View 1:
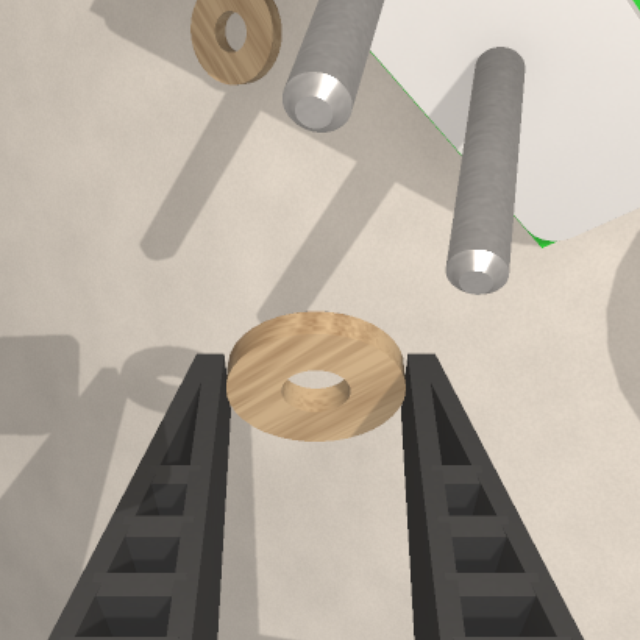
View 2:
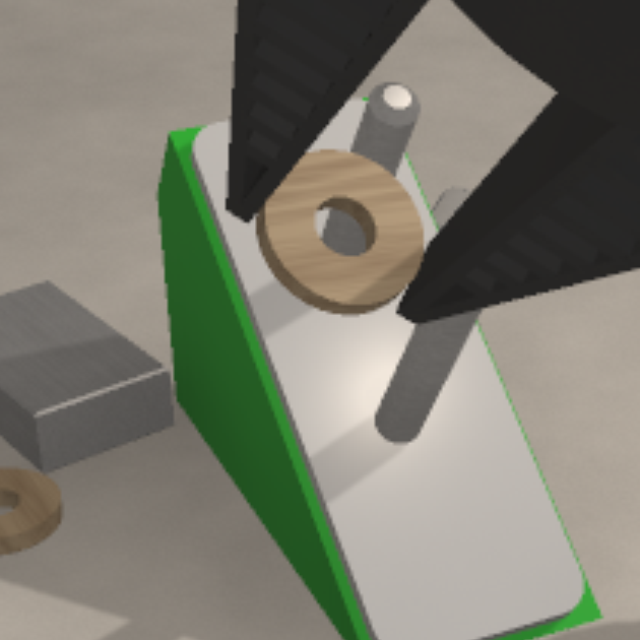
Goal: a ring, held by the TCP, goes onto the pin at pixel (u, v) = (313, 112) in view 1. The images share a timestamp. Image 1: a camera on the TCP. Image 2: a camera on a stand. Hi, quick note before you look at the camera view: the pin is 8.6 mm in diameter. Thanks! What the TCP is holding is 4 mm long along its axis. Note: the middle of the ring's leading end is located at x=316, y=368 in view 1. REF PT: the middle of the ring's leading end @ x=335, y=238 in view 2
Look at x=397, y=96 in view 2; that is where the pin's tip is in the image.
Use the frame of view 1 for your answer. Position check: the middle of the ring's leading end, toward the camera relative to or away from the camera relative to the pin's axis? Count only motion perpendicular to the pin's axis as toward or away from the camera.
Away
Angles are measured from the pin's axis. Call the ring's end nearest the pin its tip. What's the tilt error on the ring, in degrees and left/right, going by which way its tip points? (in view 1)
11° left
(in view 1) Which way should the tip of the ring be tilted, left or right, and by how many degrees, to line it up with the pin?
Right, 11 degrees
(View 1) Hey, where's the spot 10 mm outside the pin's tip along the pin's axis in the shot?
x=296, y=164
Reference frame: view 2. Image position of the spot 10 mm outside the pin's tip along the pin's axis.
x=410, y=59
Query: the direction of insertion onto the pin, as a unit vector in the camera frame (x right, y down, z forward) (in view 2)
[-0.26, 0.44, 0.86]
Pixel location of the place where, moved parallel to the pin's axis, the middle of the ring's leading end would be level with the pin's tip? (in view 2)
x=323, y=271
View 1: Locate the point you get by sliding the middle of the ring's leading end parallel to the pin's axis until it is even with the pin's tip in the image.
x=328, y=318
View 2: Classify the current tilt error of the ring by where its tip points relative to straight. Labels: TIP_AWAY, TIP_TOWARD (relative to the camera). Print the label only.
TIP_AWAY
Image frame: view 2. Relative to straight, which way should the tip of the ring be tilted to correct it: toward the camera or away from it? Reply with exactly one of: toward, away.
toward
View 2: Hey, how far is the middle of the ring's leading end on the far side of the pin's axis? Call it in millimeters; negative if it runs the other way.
-36.1
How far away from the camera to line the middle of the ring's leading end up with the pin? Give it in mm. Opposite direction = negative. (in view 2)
36.1
